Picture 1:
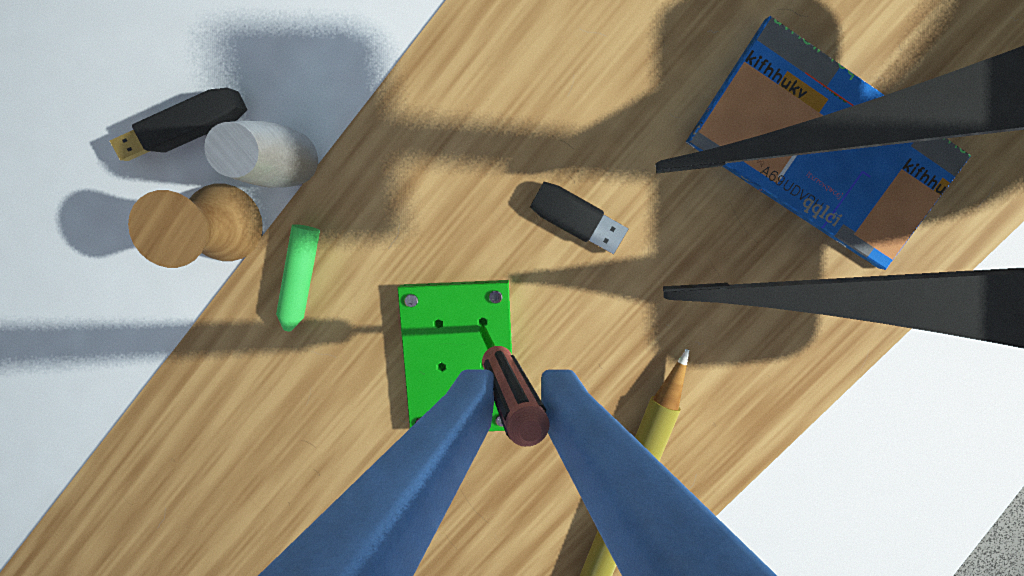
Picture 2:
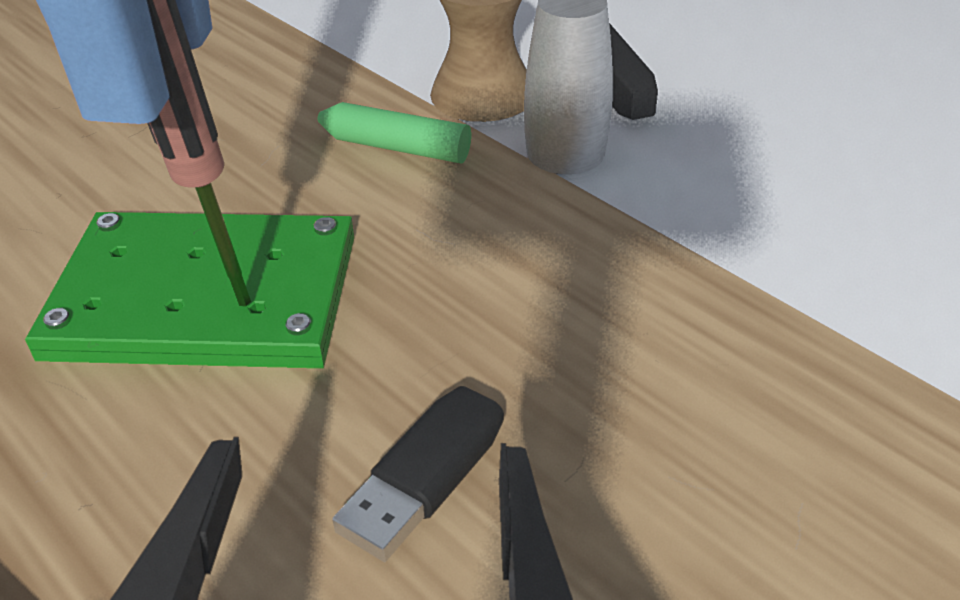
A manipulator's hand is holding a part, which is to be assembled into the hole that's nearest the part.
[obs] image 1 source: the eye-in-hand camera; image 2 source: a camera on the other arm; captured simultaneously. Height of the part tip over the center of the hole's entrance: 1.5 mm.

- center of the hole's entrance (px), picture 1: (482, 322)
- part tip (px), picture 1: (482, 329)
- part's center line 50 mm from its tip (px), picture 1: (501, 368)
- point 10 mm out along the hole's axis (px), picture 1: (480, 328)
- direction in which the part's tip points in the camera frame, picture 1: [-0.18, -0.17, 0.97]
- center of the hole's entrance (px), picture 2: (257, 307)
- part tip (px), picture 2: (244, 301)
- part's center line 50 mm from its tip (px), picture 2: (185, 135)
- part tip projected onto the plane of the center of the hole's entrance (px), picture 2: (245, 306)
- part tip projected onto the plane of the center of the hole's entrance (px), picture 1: (482, 328)

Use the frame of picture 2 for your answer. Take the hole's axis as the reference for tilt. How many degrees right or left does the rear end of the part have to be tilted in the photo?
4° right.

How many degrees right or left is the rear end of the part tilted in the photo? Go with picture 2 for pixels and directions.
4° left.

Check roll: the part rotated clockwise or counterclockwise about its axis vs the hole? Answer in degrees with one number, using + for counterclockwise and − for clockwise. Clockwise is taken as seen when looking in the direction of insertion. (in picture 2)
-2

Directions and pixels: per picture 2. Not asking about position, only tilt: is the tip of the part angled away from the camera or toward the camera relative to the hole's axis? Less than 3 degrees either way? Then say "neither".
away

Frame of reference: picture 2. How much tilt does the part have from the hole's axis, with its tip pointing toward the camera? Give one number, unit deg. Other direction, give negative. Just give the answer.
-10

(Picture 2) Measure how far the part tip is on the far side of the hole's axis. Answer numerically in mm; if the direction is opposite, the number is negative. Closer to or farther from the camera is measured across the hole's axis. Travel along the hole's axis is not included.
1

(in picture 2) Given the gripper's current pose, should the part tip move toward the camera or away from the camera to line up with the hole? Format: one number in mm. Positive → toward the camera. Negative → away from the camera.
1
